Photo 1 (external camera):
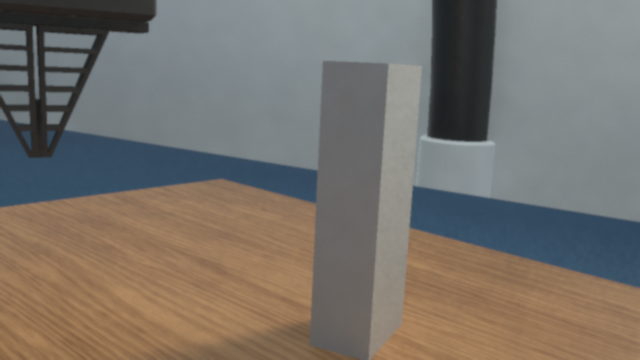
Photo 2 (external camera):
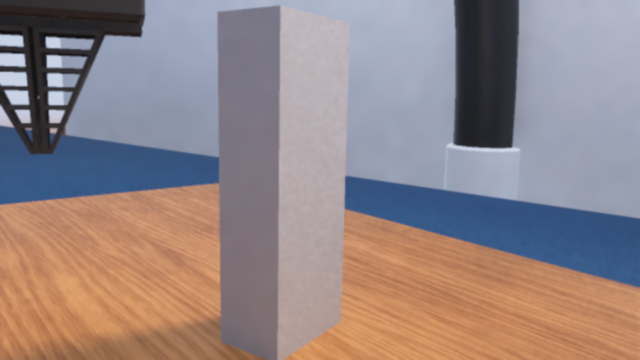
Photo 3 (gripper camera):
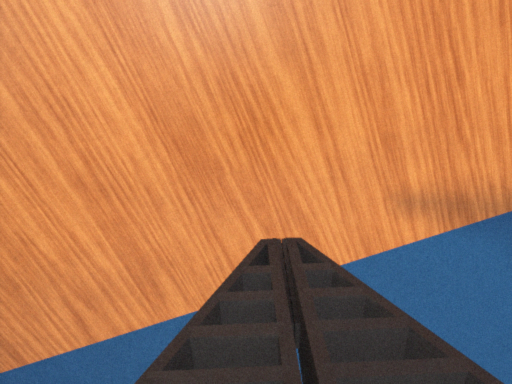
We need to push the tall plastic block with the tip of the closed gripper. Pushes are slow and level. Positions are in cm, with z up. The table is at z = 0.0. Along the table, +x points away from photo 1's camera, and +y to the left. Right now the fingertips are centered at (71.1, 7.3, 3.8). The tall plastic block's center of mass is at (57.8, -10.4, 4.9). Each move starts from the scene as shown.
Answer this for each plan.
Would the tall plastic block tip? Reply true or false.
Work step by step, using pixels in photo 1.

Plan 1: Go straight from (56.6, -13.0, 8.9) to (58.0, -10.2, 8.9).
Center of mass: (366, 204)
Path: (458, 96) to (364, 90)
The push is 8.9 cm up, and the edge of the base is 1.1 cm past the center of mass.
Tipping takes table friction over about 0.1, and most tables have more.
Answer: true

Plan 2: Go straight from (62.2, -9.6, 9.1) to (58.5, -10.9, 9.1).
Center of mass: (366, 204)
Path: (344, 81) to (383, 85)
The push is 9.1 cm up, and the edge of the base is 1.9 cm past the center of mass.
Tipping takes table friction over about 0.2, and most tables have more.
Answer: true
